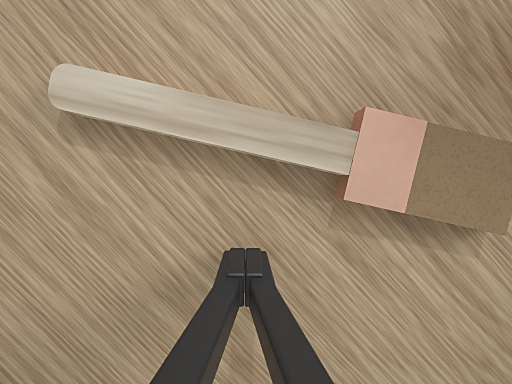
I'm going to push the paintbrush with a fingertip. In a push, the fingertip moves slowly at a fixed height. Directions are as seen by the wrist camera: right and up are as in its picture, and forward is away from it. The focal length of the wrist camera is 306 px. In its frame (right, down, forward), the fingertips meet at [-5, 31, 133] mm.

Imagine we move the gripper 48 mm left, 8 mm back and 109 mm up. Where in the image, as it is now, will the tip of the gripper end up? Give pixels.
[126, 0]

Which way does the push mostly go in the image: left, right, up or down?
up

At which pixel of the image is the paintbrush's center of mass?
[328, 149]

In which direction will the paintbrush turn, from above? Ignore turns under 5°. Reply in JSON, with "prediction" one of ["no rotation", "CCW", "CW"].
{"prediction": "CW"}
